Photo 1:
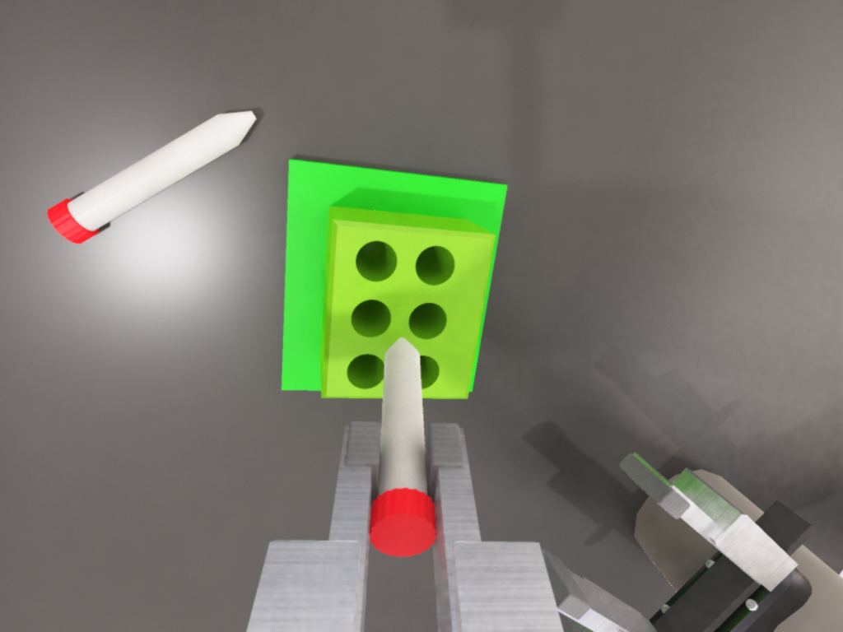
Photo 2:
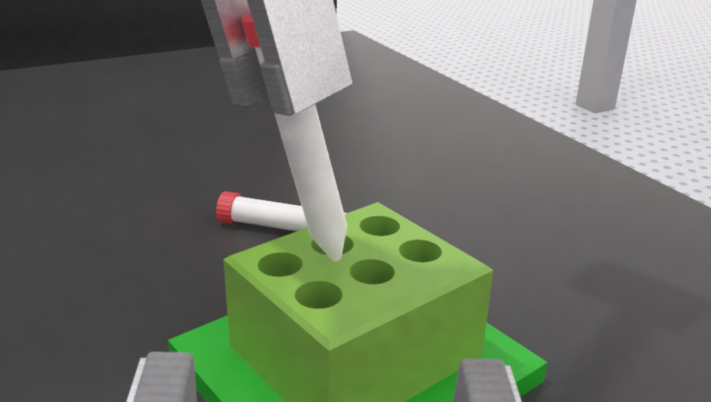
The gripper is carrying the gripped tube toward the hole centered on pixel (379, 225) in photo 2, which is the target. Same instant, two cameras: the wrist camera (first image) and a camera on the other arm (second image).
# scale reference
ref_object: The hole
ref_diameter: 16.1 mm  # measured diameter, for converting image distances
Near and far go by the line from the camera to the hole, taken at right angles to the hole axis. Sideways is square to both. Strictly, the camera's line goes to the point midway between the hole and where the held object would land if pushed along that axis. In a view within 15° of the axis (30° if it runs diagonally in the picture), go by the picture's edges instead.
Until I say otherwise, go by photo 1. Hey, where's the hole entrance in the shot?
[376, 261]
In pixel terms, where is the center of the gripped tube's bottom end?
[402, 340]
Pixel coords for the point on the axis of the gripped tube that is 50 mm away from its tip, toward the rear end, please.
[402, 426]
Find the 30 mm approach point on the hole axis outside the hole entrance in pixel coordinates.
[387, 282]
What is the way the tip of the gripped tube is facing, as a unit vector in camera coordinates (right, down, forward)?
[-0.04, -0.50, 0.87]
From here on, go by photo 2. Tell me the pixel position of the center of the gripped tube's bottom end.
[336, 258]
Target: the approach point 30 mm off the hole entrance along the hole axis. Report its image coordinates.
[382, 156]
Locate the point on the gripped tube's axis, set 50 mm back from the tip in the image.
[300, 130]
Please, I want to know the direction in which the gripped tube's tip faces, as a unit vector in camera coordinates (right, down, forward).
[0.22, 0.86, 0.46]
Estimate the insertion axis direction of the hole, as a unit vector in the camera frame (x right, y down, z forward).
[-0.02, 0.88, 0.47]
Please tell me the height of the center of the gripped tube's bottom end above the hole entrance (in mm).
3.0 mm
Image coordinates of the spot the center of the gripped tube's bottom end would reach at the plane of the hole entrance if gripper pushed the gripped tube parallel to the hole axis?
[336, 265]
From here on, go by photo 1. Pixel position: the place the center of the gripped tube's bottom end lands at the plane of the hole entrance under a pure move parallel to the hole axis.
[400, 338]
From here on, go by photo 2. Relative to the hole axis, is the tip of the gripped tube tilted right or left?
right
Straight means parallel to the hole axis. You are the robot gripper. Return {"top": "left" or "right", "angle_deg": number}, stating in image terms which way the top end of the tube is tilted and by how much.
{"top": "left", "angle_deg": 14}
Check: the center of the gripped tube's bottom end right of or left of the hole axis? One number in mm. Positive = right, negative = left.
-15.8
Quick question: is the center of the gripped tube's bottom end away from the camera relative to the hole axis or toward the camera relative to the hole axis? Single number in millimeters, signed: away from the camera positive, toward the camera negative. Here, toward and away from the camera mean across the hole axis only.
-29.8
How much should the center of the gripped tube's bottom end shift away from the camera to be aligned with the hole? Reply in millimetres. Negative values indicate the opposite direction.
29.8
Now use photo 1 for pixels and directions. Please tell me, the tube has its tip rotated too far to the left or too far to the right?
Too far to the right.
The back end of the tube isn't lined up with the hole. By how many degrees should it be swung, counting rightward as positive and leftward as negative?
+13°
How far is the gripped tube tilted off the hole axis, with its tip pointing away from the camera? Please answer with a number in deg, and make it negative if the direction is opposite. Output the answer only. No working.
-5
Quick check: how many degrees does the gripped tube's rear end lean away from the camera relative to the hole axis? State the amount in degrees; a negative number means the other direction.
5
